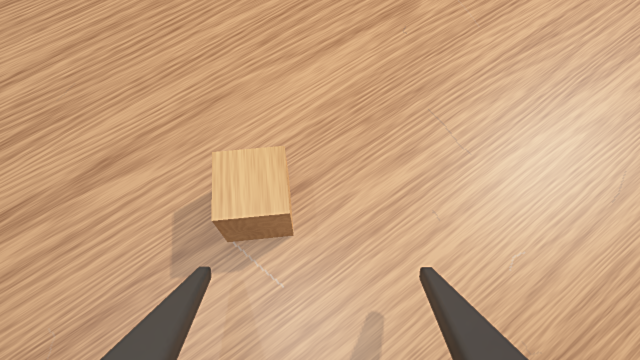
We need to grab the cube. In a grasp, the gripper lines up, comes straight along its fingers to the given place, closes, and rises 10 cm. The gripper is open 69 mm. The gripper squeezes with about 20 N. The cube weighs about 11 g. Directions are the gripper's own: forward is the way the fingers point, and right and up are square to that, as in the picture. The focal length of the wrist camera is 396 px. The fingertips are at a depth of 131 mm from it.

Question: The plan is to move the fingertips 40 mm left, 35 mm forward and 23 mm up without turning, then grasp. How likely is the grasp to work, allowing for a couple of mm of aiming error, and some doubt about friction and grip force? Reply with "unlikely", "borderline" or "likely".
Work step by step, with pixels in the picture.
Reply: Open fingertips: [125, 170] and [301, 170]
Their height above the table: 11 mm
Way in: clear.
The fingers overlap it by 24 mm from their tips.
Width at the pads: 25 mm
Once gripped, the pads press on it head-on.
Weight: about 11 g
Center of mass: [254, 195]
The pads can hold that.
Answer: likely

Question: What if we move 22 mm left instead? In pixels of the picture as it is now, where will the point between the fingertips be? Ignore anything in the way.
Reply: [250, 272]
